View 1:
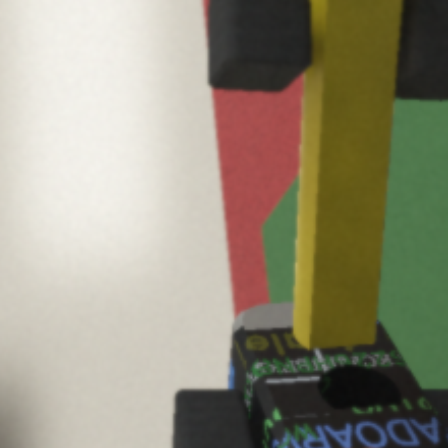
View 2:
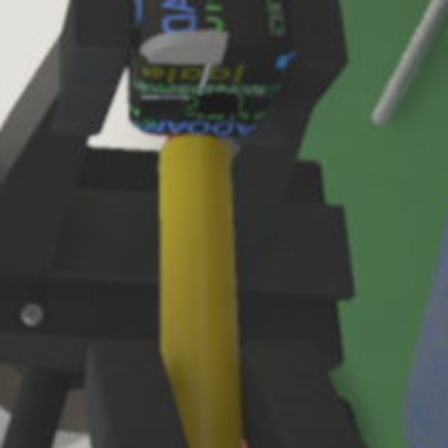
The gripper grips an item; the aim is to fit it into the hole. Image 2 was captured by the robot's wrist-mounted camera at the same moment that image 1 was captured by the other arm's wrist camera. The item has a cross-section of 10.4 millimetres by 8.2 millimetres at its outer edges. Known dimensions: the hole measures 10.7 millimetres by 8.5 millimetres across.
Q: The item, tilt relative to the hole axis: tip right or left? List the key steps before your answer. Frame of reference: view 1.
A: Tip at (333, 335)
30 mm back along its center line: (346, 121)
If it were straight, that would be at (360, 126)
The difference has a component of 14.3 px left
At about 8.77 px/mm, that's 14.3 / 8.77 = 1.6 mm
Its tail end leans asin(1.6 / 30) = 3° that way, so its tip points right
=> right
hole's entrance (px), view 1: (359, 390)
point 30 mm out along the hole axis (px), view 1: (388, 192)
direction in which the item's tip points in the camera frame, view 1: [0.04, 0.93, 0.36]
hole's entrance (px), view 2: (214, 106)
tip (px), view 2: (194, 149)
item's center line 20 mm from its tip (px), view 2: (197, 272)
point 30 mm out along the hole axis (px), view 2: (227, 292)
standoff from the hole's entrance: 8.1 mm
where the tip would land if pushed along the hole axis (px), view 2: (191, 102)
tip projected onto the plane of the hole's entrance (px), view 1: (327, 385)
